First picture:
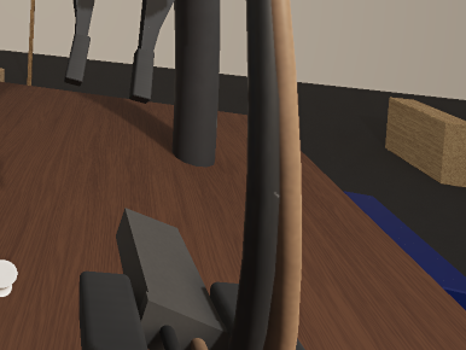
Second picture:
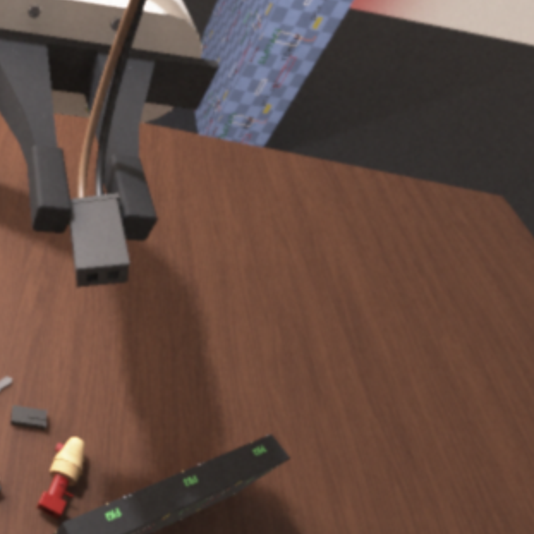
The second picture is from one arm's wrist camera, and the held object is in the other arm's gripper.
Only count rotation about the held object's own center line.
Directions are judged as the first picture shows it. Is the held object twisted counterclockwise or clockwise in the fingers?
clockwise

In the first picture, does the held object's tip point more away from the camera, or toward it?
away

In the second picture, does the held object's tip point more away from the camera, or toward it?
toward
